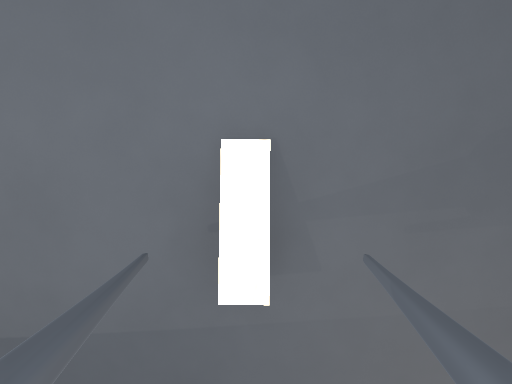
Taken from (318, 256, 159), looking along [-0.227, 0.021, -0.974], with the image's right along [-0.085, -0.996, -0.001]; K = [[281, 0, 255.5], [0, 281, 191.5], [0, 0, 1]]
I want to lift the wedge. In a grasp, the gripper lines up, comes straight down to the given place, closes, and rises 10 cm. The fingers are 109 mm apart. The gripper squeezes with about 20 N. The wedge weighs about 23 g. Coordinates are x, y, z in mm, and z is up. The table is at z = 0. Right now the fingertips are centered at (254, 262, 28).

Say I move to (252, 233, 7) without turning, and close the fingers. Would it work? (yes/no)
yes

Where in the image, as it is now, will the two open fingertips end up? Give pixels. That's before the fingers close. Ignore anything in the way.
(210, 238) and (398, 239)

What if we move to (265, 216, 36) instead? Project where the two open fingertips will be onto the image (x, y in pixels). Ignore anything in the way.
(234, 234) and (469, 235)

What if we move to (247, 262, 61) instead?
(120, 309) and (393, 311)

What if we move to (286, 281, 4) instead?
(119, 188) and (312, 189)

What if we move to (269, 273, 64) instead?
(74, 265) and (368, 266)

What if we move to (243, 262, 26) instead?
(153, 274) and (361, 275)

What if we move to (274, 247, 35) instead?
(165, 222) and (400, 223)
